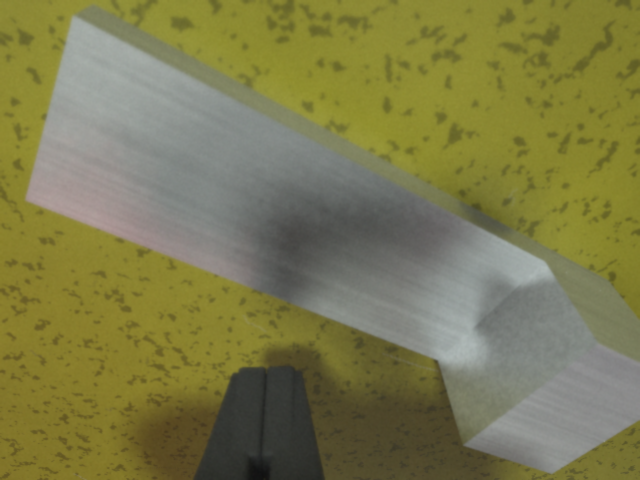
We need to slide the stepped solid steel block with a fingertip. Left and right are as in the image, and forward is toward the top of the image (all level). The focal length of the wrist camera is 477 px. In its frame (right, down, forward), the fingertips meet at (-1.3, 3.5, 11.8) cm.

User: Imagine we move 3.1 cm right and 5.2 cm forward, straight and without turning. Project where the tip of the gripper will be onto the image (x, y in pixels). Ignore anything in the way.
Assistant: (416, 203)

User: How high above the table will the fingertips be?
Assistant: 2.4 cm

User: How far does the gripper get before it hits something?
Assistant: All the way

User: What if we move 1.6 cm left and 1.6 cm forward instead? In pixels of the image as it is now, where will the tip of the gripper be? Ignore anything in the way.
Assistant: (192, 339)

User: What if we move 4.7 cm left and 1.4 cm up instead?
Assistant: (53, 439)

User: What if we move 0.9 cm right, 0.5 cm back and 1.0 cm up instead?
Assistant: (307, 429)

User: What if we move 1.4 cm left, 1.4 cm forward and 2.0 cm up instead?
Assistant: (185, 425)
